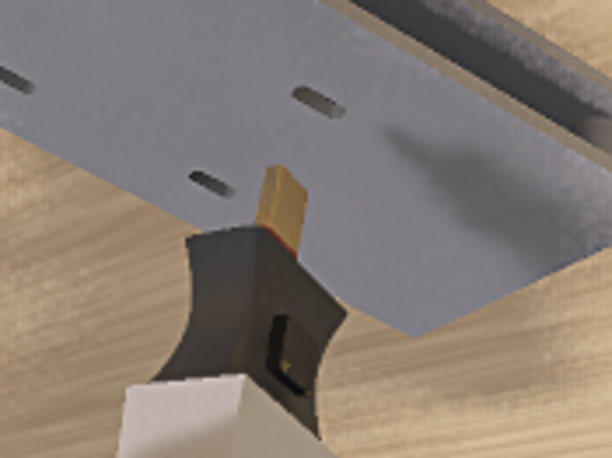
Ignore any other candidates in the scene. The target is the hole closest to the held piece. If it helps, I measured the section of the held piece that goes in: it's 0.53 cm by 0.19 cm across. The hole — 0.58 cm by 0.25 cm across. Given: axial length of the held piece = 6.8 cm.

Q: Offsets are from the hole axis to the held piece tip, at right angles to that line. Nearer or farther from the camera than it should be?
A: nearer
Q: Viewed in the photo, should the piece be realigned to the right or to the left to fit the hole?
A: Right
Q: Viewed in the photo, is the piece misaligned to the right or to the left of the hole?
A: Left
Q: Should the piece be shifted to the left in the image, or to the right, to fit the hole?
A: It should be shifted to the right.
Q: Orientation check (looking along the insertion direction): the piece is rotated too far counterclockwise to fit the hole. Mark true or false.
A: False
